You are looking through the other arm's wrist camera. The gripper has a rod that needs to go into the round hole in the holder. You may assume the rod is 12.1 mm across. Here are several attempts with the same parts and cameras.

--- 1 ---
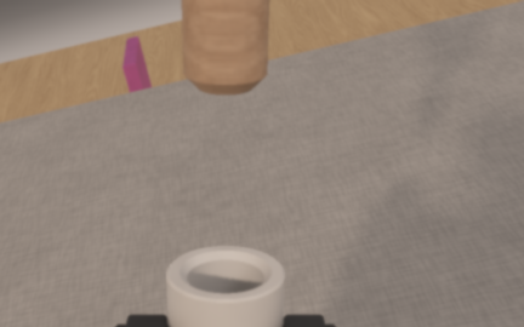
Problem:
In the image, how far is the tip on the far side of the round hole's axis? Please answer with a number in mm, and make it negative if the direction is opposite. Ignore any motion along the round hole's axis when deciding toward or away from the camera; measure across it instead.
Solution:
0
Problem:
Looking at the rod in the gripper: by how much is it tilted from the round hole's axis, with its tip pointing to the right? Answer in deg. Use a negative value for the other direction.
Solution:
-0.1
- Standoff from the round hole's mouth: 30 mm

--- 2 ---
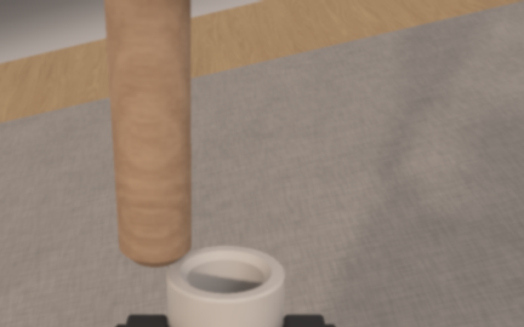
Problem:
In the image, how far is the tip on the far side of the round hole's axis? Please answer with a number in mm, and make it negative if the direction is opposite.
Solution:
+4
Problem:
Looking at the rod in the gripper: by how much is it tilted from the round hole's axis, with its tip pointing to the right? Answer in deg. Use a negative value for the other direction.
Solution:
-1.2
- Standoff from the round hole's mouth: 1 mm

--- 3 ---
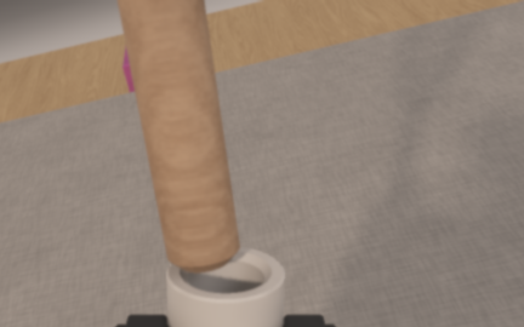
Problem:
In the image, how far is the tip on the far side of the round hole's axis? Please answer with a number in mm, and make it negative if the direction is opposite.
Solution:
0
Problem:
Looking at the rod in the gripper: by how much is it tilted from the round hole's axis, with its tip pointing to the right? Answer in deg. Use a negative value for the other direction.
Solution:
+8.2
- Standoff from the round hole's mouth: 2 mm

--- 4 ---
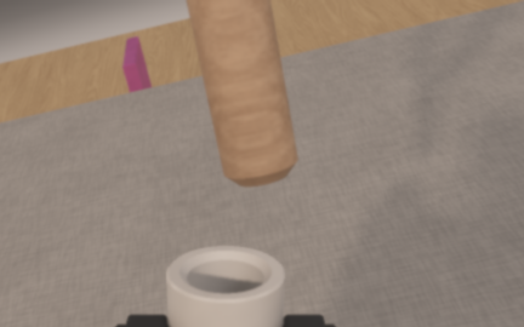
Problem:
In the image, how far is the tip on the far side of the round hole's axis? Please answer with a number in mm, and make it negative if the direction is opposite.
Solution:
+4
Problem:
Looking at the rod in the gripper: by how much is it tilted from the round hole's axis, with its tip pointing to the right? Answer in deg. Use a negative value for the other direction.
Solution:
+12.2
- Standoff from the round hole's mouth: 14 mm

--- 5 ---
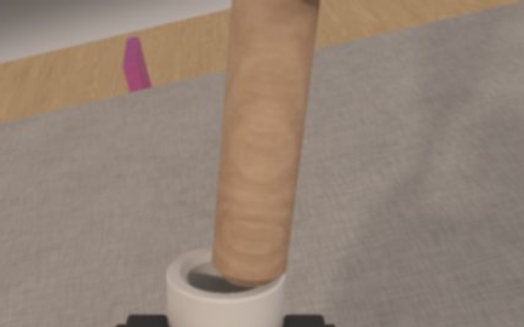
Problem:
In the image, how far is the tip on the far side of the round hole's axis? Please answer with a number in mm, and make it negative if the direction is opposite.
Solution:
-3
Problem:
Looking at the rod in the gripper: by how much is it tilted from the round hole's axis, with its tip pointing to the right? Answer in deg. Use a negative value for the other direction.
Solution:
-4.5
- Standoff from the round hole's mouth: 1 mm

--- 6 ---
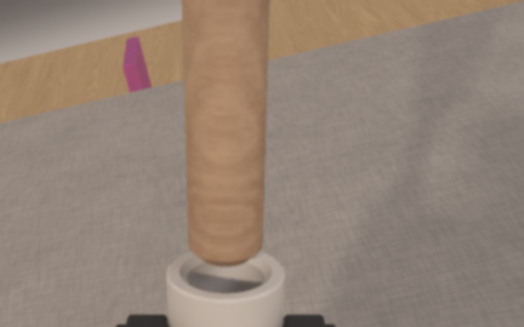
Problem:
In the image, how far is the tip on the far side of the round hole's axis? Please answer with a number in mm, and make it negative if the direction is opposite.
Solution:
0
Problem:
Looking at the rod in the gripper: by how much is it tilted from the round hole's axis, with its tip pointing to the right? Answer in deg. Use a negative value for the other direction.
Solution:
0.0
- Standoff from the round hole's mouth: 3 mm

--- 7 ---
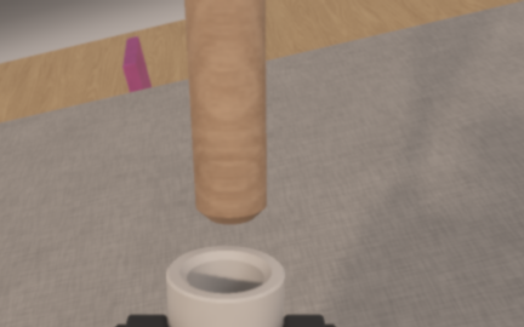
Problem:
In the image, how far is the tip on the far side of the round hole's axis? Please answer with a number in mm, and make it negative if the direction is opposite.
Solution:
+9
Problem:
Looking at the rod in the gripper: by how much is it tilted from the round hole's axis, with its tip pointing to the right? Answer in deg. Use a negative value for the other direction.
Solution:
+2.0
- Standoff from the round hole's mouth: 6 mm
